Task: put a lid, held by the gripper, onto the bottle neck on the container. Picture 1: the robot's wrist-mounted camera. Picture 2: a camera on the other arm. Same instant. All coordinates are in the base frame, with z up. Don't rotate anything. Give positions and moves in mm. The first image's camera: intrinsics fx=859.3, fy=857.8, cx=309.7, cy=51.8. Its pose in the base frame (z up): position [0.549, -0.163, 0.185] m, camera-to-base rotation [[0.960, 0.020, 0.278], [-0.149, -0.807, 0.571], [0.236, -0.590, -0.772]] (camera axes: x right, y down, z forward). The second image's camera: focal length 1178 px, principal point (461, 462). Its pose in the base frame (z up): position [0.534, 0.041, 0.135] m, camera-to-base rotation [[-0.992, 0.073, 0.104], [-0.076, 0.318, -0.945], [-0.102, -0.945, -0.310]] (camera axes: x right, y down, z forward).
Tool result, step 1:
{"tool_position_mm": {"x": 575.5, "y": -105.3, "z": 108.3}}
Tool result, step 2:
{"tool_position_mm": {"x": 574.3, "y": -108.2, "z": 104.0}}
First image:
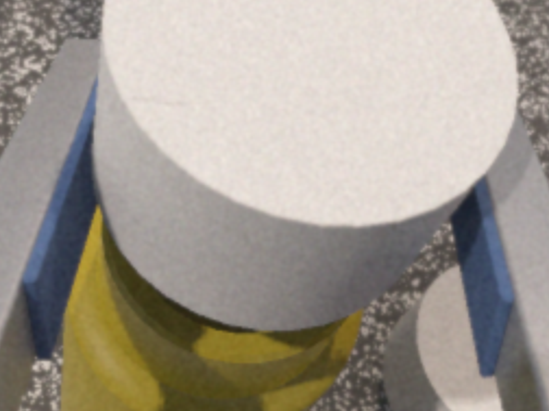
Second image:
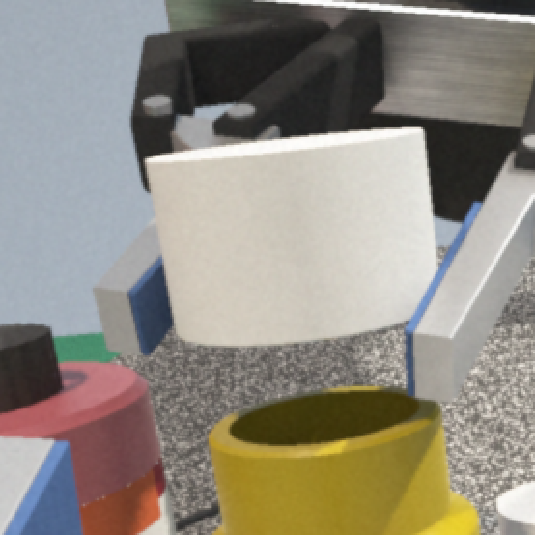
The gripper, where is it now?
{"x": 574.3, "y": -108.2, "z": 104.0}
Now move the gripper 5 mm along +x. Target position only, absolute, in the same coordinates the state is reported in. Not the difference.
{"x": 579.3, "y": -108.2, "z": 104.0}
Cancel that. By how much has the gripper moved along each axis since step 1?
{"x": -1.2, "y": -2.9, "z": -4.3}
